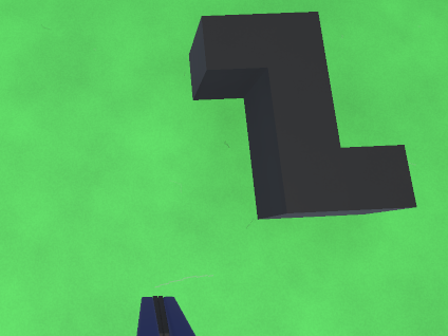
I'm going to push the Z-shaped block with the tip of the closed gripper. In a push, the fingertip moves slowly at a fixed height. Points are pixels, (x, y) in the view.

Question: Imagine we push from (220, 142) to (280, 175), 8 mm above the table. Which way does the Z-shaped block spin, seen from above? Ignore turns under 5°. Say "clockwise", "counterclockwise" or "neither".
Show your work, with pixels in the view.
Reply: In the view, it goes mostly right.
The center of mass is at (286, 120). Projected to the push's height, it's at (279, 126).
The push's line passes below the center of mass.
Pushing right, below the center of mass, turns it counterclockwise.
Answer: counterclockwise
